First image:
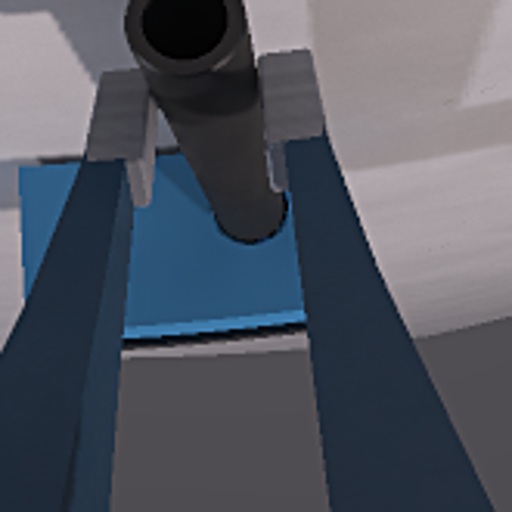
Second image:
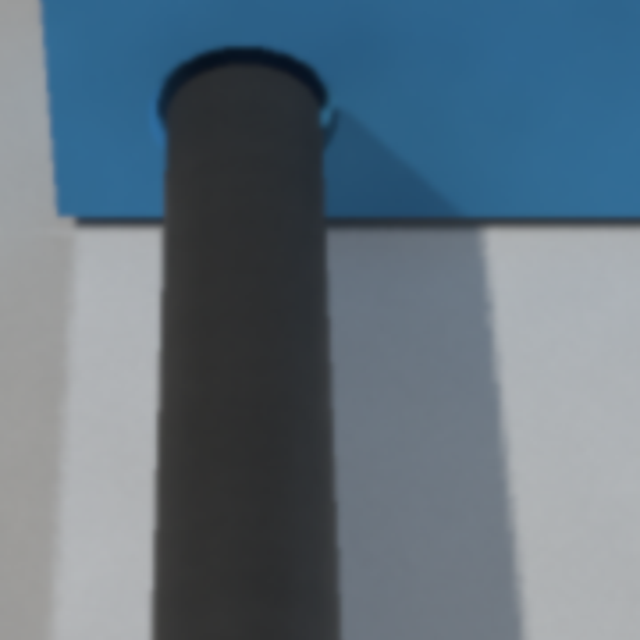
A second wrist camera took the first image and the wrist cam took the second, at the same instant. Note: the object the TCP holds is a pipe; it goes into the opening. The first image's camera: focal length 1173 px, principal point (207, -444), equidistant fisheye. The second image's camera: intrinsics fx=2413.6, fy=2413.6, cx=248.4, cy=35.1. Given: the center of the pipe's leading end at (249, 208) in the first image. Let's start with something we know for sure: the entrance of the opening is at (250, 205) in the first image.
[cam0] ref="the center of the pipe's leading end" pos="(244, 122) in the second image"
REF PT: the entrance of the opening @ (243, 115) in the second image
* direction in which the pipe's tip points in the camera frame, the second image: [0.00, -0.67, 0.74]
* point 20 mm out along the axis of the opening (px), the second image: (243, 263)

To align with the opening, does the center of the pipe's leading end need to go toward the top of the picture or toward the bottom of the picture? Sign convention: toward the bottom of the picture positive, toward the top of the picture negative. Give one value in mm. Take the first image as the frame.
-1.0
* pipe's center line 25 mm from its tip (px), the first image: (242, 188)
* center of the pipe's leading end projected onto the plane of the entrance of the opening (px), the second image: (244, 108)

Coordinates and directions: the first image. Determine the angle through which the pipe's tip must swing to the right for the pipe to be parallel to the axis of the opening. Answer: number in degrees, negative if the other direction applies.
0
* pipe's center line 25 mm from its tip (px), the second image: (244, 312)
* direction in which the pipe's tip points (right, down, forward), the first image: [0.09, 0.67, 0.74]
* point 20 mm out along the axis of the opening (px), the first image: (245, 190)

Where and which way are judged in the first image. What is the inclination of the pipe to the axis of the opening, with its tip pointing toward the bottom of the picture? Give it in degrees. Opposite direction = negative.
0
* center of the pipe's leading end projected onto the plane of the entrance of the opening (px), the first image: (250, 209)

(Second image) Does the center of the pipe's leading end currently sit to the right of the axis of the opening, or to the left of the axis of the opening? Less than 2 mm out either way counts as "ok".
ok
